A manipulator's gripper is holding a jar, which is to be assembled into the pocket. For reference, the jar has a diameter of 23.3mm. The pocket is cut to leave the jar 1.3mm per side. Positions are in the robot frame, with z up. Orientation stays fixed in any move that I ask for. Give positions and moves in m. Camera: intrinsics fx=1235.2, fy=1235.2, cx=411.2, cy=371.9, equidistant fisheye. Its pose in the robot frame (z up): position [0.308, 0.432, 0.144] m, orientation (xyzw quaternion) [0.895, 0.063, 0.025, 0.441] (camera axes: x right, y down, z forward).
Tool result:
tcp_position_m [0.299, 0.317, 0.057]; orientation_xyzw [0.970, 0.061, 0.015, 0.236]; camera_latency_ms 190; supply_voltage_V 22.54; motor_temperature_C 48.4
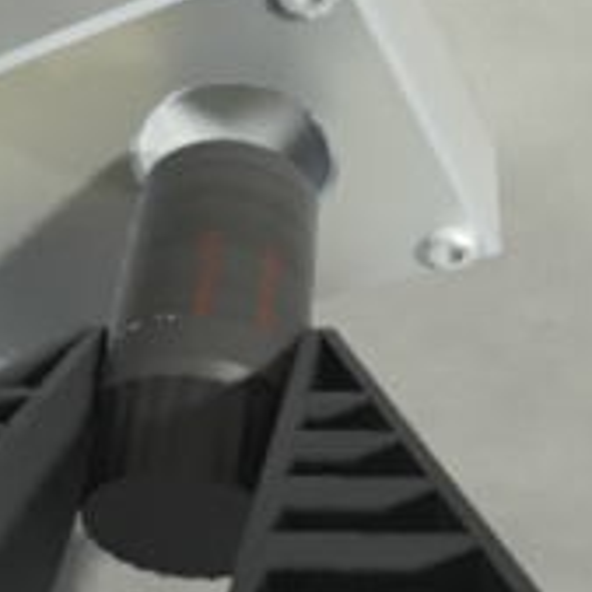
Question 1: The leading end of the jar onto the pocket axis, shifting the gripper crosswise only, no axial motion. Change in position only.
[0.000, -0.001, 0.000]
